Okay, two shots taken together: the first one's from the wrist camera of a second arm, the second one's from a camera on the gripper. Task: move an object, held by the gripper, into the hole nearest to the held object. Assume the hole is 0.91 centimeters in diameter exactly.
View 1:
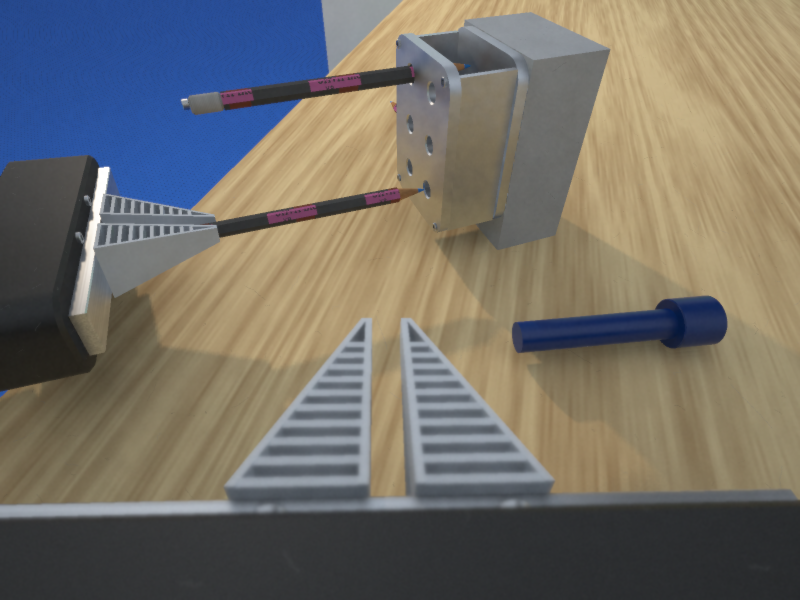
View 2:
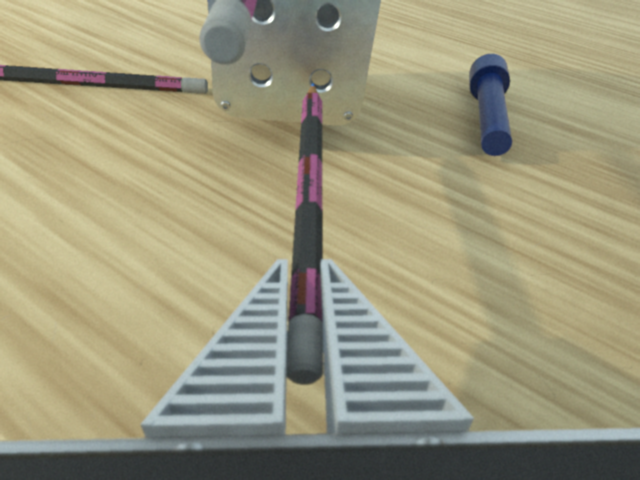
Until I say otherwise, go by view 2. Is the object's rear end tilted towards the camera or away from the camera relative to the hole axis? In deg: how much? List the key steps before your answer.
If it were straight, the object would be seen about 24° from end-on
It's seen about 24° from end-on
Its rear end leans 24 - 24 = 0°
Answer: 0°

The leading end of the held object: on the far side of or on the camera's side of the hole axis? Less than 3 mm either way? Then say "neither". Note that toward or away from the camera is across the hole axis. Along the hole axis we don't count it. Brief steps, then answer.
View 2: leading end at (312, 84), hole at (320, 80)
View 1: leading end at (424, 189), hole at (426, 189)
Let g be the gap along the axis, d the offset away from view 2's camera, and s the offset to the right in view 2
s ≈ -3.5 mm
In view 2 it looks 1.3 mm out along the axis: 0.41 g + 0.91 d + 0.02 s = 1.3
In view 1 it looks 1.5 mm out along the axis: 0.93 g + 0.16 d - 0.32 s = 1.5
Solving: g = 0.2 mm, d = 1.4 mm
Answer: neither
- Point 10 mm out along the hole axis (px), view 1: (410, 193)
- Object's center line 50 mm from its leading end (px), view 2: (311, 145)
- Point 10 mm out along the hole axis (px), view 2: (321, 91)
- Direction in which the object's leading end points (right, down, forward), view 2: [0.01, -0.69, 0.73]
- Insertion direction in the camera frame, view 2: [-0.02, -0.69, 0.72]
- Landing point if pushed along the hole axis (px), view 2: (312, 84)
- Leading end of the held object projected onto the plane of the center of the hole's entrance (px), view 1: (424, 189)

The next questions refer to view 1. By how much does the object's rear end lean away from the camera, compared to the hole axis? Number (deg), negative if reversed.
1
